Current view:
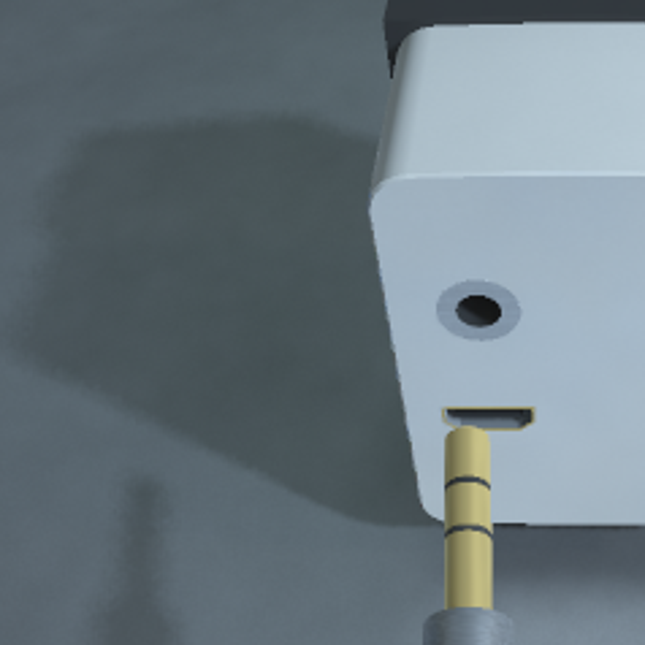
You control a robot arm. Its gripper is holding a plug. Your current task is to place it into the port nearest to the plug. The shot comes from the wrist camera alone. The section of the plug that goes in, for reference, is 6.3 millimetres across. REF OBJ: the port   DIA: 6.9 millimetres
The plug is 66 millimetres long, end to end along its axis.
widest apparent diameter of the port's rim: 46 px
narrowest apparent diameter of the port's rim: 32 px
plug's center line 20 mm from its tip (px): [467, 558]
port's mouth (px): [478, 311]
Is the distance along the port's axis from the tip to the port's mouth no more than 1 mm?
no
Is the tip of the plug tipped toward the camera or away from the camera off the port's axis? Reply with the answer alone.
toward
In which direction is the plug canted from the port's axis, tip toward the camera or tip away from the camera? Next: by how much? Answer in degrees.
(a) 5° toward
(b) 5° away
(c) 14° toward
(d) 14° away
a
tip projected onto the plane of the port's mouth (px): [475, 326]
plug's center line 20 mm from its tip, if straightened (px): [458, 551]
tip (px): [467, 434]
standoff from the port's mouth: 22 mm
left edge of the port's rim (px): [455, 309]
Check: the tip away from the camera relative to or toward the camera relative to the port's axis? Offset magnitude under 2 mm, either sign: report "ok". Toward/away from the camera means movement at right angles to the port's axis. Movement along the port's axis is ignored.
away
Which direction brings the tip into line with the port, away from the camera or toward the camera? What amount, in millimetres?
3 mm toward
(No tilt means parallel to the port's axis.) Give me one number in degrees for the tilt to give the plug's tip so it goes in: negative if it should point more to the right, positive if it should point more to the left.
-4°
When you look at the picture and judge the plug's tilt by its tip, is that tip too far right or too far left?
The tip is too far left.
